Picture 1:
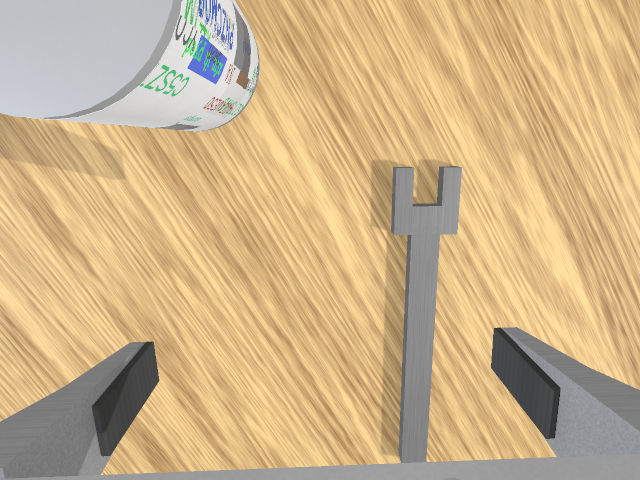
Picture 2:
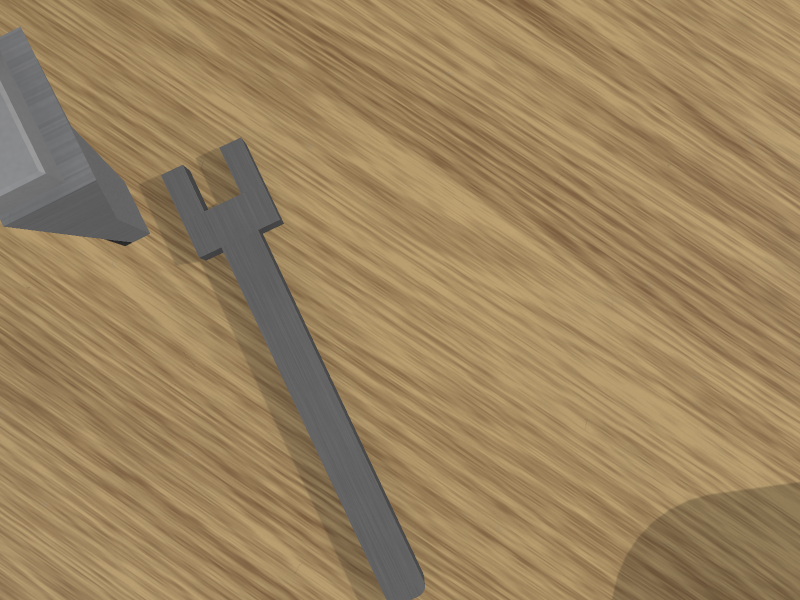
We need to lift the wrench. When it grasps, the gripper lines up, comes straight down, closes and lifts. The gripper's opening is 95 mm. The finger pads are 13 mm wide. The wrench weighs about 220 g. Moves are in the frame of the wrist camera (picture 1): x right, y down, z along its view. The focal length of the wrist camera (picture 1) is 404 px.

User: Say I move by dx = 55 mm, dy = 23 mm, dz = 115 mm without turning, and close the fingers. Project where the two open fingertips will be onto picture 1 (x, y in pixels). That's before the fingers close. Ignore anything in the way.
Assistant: (335, 340) and (502, 334)

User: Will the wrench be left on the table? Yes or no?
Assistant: No

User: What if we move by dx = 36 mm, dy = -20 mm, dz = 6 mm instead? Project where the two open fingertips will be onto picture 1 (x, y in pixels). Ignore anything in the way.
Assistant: (287, 289) and (605, 276)

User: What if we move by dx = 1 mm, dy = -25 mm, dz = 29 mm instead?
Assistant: (194, 265) and (461, 254)
